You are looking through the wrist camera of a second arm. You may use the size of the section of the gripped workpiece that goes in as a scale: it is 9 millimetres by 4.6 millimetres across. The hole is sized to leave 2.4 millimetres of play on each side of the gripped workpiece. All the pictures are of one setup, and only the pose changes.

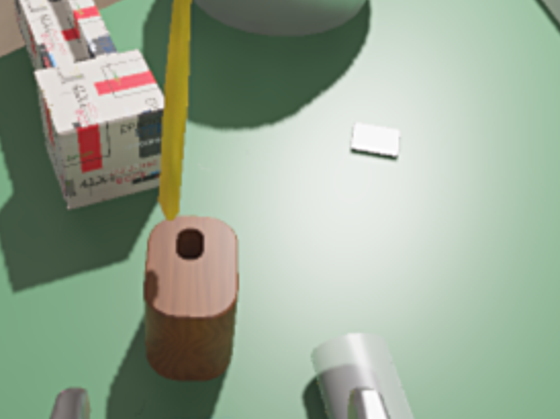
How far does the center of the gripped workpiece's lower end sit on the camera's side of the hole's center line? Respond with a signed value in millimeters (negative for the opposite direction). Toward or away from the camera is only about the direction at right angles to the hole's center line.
-0.6
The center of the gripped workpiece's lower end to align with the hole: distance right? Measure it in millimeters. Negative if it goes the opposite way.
+7.0
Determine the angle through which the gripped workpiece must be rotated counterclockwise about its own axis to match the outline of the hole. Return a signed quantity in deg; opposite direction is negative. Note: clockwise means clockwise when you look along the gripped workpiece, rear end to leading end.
-28
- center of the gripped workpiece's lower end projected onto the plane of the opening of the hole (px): (168, 242)

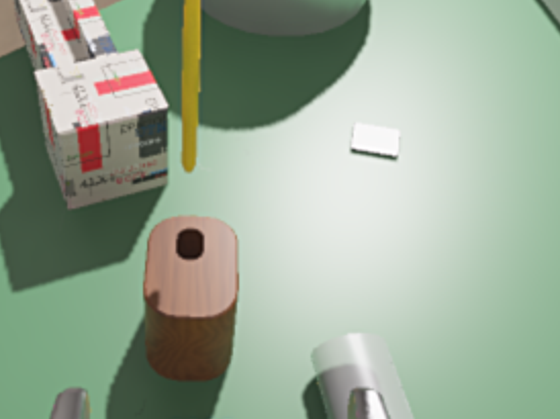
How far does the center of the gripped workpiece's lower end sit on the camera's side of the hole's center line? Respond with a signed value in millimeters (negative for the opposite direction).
-7.3
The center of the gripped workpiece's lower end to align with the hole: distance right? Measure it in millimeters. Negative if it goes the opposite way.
+0.9
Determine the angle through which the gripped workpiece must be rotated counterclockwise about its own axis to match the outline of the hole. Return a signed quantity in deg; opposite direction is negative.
0
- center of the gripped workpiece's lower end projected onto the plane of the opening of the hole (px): (187, 226)

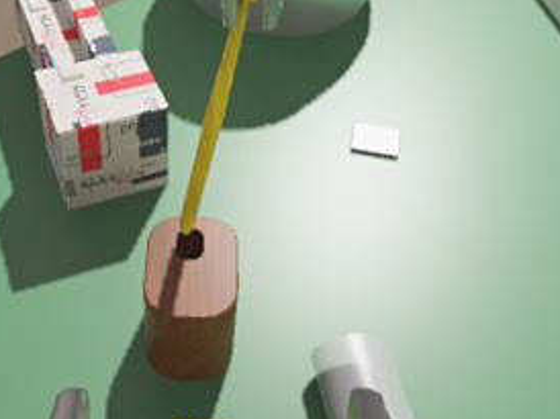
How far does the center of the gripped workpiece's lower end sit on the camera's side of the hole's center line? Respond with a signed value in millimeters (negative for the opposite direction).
-2.9
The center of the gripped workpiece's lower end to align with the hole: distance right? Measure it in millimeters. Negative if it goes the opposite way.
+1.7
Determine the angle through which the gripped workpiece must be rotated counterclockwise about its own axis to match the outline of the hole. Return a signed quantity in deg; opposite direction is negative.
0
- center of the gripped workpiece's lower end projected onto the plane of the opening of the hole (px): (185, 237)

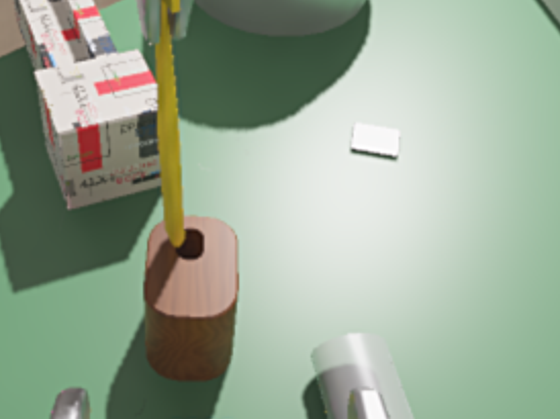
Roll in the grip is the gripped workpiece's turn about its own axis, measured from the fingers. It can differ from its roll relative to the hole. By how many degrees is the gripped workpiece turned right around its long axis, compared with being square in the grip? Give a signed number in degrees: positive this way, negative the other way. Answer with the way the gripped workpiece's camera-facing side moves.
+6
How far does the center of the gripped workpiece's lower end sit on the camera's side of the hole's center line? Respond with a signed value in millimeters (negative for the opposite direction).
-1.3
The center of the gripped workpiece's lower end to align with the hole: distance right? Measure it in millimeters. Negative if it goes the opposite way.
+5.0
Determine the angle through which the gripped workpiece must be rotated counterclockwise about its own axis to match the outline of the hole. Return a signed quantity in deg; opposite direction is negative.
-28
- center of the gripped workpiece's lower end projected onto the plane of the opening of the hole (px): (175, 240)

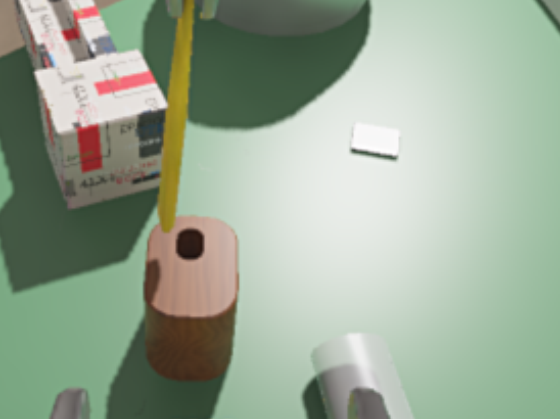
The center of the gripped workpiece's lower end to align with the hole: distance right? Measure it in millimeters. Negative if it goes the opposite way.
+8.0
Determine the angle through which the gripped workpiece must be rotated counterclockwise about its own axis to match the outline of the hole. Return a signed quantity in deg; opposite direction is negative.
-16
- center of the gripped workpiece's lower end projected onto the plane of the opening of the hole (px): (165, 244)

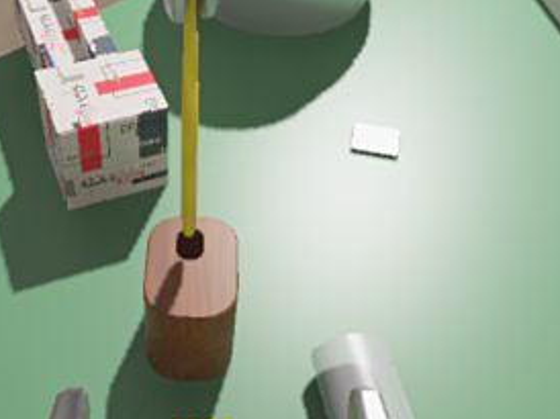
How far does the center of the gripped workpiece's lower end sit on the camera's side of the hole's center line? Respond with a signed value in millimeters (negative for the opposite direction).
+1.1
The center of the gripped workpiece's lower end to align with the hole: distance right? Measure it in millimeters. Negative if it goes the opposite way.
+0.5
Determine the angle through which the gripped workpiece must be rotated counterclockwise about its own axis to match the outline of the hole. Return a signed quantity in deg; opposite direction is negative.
0
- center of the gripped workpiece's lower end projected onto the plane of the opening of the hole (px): (188, 246)
